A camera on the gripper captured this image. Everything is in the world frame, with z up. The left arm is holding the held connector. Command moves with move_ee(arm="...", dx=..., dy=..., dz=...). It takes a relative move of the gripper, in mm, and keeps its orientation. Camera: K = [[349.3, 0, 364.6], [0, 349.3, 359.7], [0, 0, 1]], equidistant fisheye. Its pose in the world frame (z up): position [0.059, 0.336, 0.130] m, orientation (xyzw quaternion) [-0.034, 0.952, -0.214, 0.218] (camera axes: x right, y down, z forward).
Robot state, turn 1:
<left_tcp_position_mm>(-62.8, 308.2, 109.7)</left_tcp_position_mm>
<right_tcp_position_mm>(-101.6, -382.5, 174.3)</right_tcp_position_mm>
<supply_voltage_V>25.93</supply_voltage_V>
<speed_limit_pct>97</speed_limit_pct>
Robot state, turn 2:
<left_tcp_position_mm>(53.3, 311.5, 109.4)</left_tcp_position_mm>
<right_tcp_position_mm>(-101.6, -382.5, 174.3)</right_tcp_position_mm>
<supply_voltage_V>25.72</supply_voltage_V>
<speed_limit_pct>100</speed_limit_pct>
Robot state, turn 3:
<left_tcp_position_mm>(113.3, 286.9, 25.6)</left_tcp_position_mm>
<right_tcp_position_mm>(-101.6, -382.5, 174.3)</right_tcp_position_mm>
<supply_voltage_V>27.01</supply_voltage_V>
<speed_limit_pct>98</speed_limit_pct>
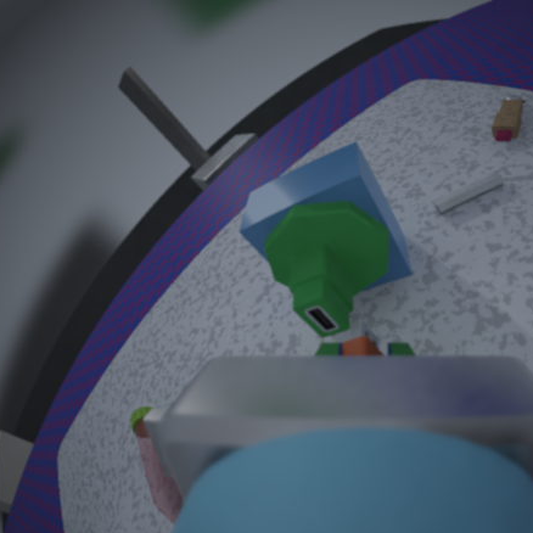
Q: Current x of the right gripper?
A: -101.6
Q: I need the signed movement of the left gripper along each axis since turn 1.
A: (176.1, -21.3, -84.1)
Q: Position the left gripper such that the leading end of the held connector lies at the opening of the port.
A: move_ee(arm="left", dx=17.5, dy=-3.7, dz=4.9)
